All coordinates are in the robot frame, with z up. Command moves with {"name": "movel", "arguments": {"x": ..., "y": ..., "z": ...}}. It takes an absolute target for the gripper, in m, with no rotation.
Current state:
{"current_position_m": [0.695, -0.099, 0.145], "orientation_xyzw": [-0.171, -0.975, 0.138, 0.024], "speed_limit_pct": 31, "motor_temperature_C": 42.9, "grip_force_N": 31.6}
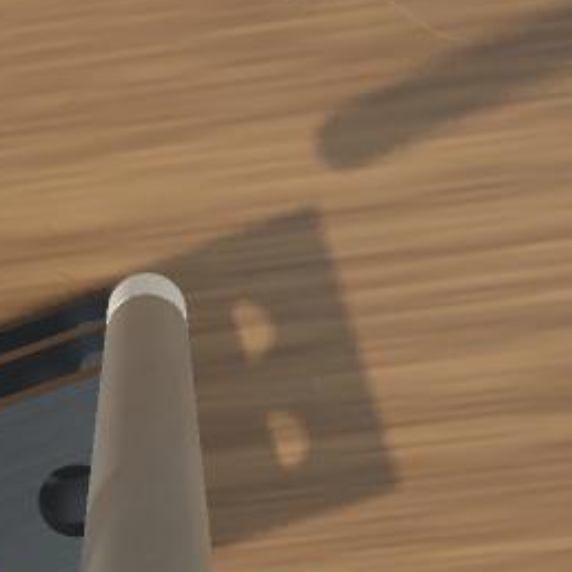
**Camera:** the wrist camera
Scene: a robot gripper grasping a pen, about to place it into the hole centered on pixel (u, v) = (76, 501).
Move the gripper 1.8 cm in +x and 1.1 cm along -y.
{"name": "movel", "arguments": {"x": 0.713, "y": -0.110, "z": 0.145}}
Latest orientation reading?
[-0.171, -0.975, 0.138, 0.024]
